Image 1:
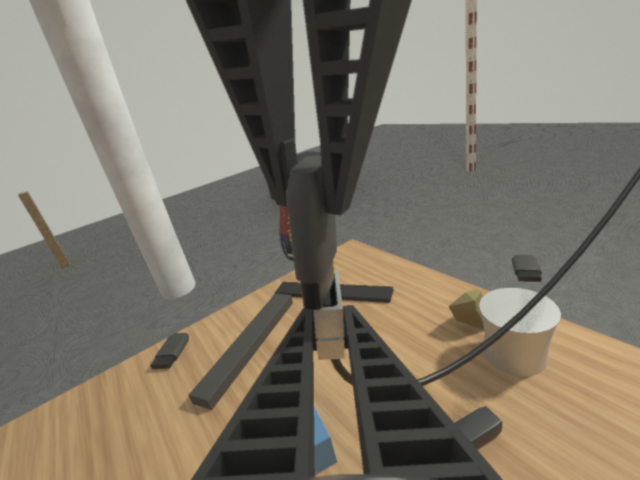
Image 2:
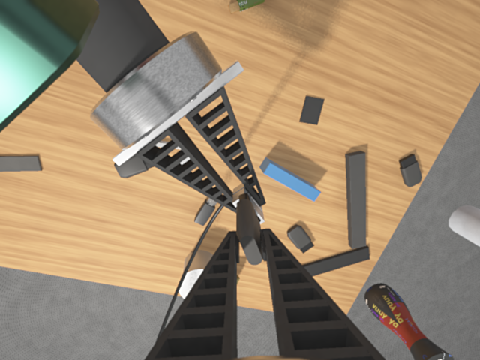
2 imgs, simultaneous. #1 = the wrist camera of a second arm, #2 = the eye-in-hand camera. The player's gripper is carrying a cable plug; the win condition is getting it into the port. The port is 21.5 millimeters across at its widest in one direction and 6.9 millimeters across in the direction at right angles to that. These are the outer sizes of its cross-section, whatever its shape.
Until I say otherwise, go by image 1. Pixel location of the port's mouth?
(326, 288)
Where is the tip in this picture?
(319, 291)
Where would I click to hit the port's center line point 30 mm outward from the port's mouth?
(321, 211)
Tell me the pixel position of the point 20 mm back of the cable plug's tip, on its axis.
(315, 239)
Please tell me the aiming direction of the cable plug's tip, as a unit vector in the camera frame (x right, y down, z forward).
[0.06, 0.89, 0.46]
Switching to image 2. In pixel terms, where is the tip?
(248, 207)
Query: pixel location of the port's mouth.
(248, 212)
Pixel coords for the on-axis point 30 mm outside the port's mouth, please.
(251, 239)
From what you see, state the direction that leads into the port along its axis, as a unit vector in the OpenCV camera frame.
[-0.01, -0.39, 0.92]
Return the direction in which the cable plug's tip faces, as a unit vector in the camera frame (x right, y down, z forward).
[-0.01, -0.39, 0.92]
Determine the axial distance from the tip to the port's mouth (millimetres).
2.5
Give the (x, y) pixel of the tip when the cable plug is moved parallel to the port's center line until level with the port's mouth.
(247, 205)
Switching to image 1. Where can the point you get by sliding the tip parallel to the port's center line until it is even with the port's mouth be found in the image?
(320, 296)
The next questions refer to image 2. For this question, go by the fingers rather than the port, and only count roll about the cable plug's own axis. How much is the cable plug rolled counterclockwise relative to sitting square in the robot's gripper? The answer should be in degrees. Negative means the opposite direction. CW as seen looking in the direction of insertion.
16
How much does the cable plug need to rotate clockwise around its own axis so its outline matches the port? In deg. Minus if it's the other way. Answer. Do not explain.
-16
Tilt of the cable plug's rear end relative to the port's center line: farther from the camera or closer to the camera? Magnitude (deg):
0 degrees
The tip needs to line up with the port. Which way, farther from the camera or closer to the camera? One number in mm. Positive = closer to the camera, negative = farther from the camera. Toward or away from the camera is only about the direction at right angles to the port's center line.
-5.4
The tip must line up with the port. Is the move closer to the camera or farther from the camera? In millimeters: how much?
5.4 mm farther
